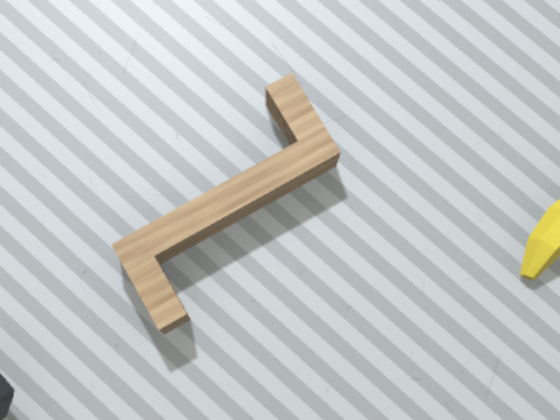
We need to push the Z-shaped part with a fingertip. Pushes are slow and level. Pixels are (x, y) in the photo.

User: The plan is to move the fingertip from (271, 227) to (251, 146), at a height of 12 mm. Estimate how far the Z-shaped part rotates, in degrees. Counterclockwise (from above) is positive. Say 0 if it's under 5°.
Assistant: 22
